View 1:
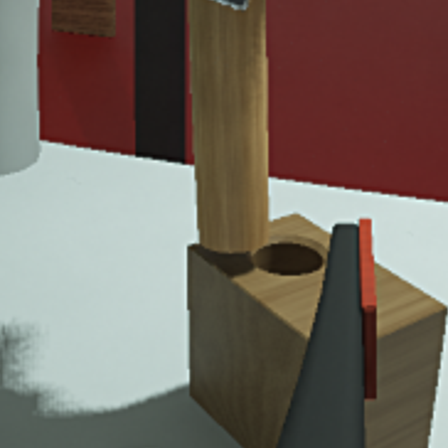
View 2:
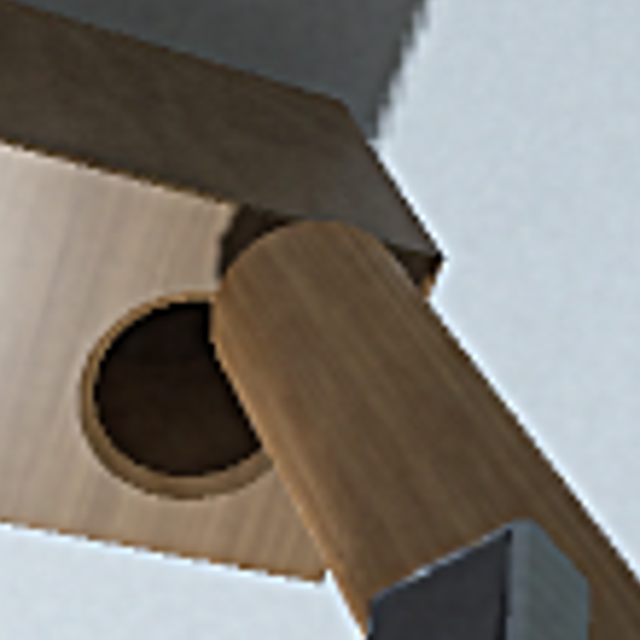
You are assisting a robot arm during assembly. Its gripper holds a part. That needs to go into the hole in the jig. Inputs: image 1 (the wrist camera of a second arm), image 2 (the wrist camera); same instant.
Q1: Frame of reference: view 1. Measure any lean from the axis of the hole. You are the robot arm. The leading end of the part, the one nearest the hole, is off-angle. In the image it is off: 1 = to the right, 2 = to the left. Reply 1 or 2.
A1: 1
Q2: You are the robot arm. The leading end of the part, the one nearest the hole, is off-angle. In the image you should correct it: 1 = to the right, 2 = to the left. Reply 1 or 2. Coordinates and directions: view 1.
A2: 2
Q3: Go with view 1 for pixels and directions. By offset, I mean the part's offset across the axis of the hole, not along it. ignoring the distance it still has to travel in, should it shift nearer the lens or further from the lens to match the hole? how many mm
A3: further from the lens, 3.6 mm
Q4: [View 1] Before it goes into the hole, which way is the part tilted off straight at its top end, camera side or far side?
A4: Far side
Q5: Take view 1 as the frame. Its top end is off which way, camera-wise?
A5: Away from the camera.
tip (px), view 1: [233, 237]
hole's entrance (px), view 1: [288, 254]
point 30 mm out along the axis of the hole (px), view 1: [291, 171]
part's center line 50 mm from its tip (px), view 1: [229, 86]
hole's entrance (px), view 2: [195, 398]
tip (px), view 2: [311, 314]
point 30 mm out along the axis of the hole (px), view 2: [232, 518]
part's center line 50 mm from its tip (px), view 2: [449, 533]
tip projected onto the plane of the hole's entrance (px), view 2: [299, 289]
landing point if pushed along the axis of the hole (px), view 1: [233, 258]
